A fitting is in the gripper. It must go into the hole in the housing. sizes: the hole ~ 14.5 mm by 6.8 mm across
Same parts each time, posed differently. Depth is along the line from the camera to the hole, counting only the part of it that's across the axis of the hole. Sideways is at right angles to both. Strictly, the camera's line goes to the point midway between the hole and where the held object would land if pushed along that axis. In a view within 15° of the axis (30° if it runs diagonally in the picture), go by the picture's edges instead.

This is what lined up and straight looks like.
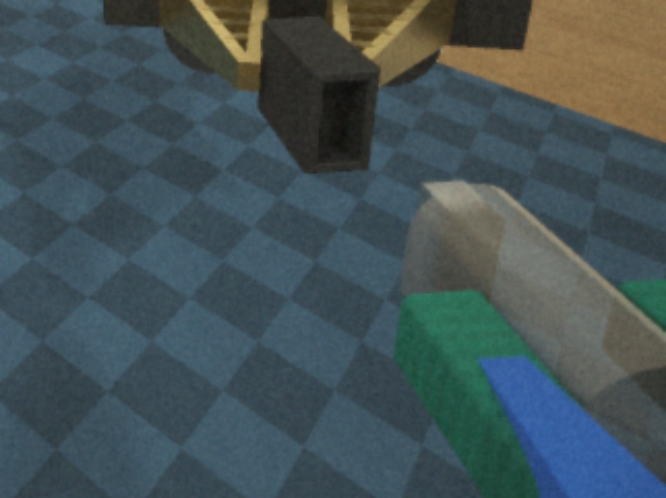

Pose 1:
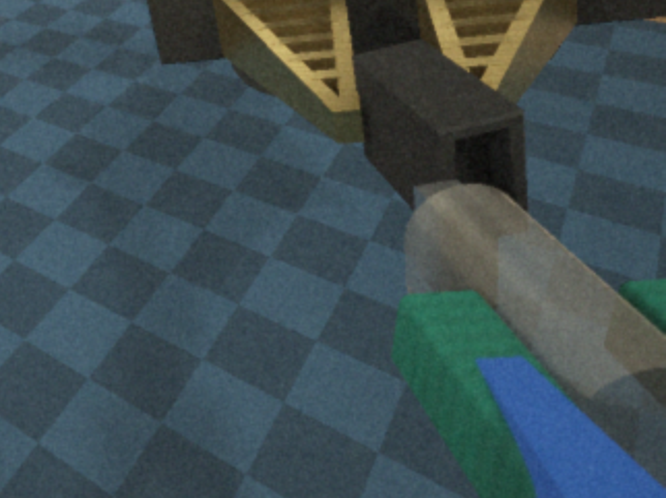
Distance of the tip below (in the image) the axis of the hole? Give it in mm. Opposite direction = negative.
7.8
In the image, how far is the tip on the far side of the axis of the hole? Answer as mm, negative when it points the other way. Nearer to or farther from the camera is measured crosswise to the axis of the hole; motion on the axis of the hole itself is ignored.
-2.2
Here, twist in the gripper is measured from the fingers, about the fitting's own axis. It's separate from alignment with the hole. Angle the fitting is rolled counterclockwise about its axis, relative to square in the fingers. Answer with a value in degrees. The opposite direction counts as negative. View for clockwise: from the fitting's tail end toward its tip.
8
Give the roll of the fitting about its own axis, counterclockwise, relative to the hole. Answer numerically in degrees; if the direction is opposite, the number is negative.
-4

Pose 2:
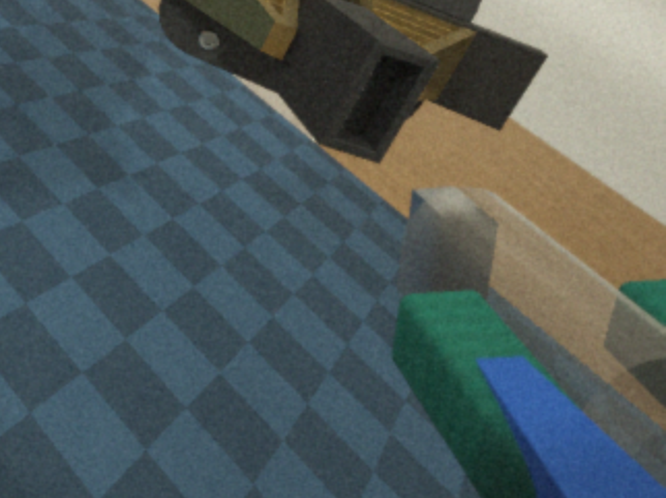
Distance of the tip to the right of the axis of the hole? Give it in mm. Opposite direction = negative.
-7.2
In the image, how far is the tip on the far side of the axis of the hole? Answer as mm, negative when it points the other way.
3.0
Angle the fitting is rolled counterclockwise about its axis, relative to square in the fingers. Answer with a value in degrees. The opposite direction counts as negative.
0
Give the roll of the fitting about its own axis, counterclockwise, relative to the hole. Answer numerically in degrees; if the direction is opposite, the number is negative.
23

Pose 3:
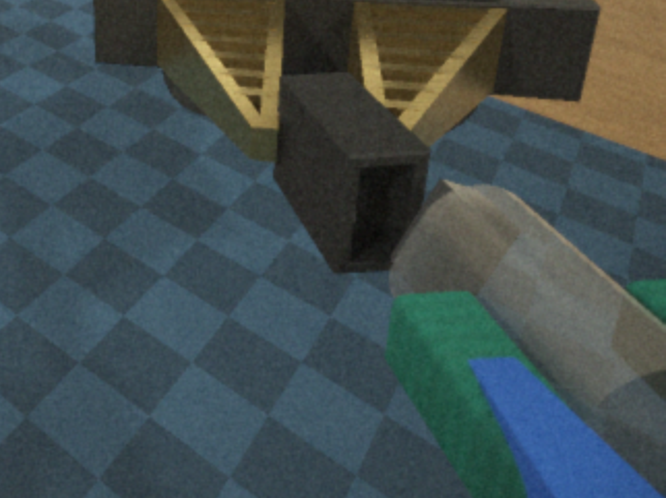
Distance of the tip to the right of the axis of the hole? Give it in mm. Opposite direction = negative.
3.9
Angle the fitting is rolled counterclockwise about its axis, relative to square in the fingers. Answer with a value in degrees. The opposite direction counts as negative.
-23
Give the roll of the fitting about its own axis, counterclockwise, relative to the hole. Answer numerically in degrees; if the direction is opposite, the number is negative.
-23

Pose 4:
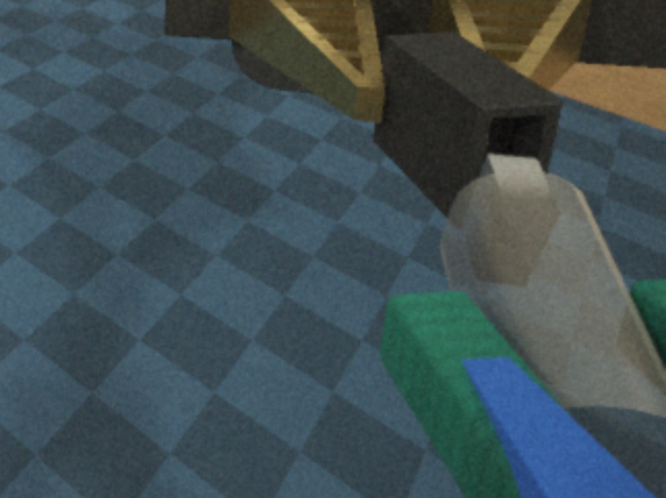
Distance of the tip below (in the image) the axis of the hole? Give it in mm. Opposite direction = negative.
3.2
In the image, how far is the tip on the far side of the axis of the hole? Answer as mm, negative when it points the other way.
-3.2
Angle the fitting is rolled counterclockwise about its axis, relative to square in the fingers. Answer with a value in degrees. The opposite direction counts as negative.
2
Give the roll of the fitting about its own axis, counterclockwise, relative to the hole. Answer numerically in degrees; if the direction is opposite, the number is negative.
0

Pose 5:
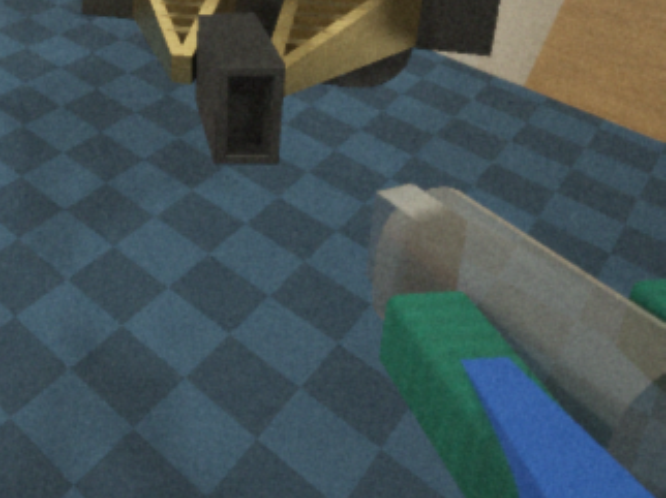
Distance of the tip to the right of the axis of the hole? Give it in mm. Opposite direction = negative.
9.6
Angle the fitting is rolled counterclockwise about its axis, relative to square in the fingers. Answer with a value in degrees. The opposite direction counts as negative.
0
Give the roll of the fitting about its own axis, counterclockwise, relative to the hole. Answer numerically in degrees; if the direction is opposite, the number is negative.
0

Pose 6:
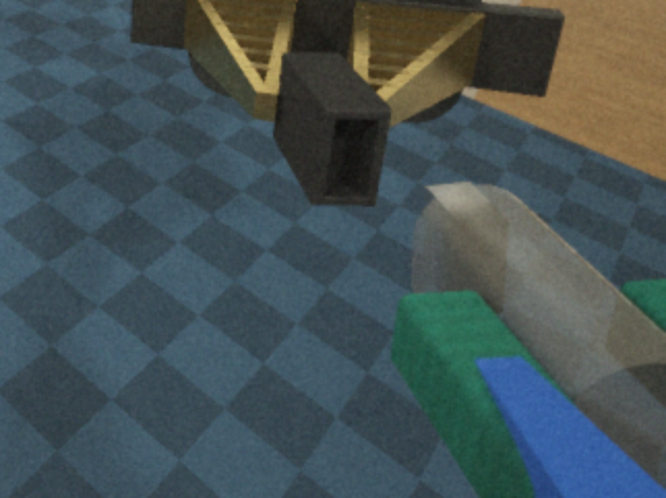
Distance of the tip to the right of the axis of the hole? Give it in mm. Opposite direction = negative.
4.5
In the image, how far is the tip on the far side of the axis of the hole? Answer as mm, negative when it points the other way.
-5.7
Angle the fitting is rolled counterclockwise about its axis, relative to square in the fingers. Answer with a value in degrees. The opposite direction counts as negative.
6
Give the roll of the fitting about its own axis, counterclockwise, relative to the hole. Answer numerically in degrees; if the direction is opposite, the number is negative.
8

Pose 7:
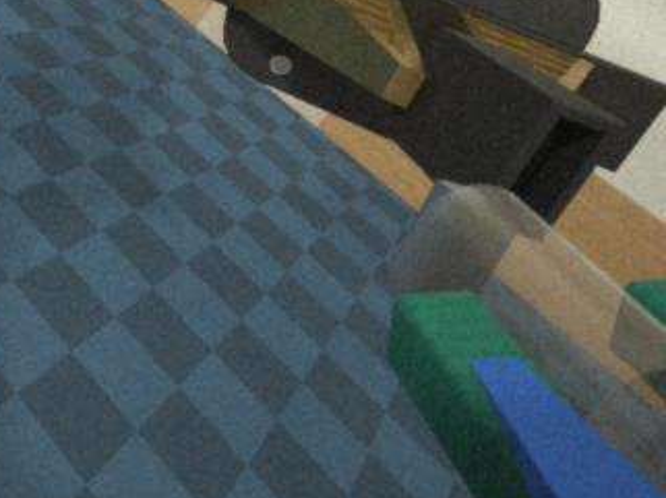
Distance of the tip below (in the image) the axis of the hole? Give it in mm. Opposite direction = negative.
13.9
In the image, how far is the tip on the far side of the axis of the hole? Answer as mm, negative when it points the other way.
-6.4
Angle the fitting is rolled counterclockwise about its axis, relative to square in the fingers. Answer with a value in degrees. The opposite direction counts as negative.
-20
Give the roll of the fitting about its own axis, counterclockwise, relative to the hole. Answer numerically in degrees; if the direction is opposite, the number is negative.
3
